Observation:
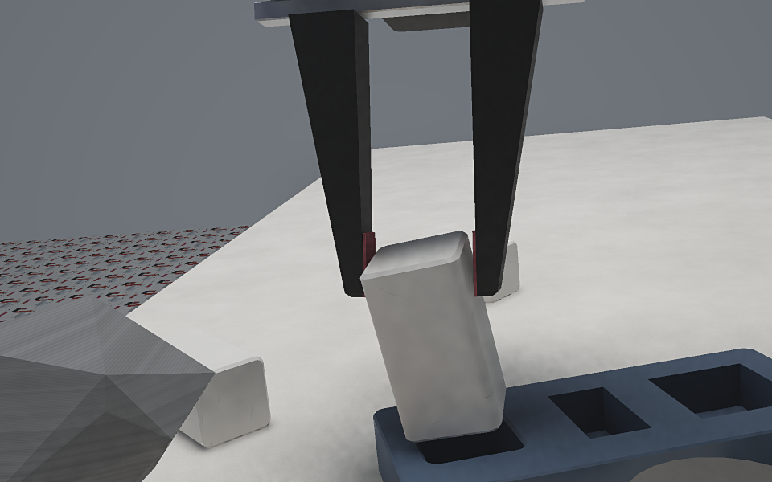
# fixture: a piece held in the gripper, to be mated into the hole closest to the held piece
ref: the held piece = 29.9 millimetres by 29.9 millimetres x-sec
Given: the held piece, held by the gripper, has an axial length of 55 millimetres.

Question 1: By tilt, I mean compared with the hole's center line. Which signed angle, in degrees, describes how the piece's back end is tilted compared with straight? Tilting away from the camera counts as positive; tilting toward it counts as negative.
-2°
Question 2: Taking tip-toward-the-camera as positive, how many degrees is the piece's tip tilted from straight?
-2 degrees
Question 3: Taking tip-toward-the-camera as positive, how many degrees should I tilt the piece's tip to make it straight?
2 degrees
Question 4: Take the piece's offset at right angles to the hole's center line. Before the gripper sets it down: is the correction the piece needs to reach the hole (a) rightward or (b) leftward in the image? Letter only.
a
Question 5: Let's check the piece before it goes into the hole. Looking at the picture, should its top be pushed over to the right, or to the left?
Right
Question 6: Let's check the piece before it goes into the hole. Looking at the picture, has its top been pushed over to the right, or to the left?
Left
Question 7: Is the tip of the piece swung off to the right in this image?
Yes.
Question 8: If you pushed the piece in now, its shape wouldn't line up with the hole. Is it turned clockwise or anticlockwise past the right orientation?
It's turned clockwise past it.
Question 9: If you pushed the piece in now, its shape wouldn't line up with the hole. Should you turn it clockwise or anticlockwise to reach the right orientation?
Turn it anticlockwise.
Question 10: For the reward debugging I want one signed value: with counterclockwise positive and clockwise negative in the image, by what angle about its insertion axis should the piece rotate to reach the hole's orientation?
22°
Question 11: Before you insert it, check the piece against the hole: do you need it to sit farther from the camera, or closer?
Closer
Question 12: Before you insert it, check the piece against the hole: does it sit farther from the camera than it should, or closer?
Farther
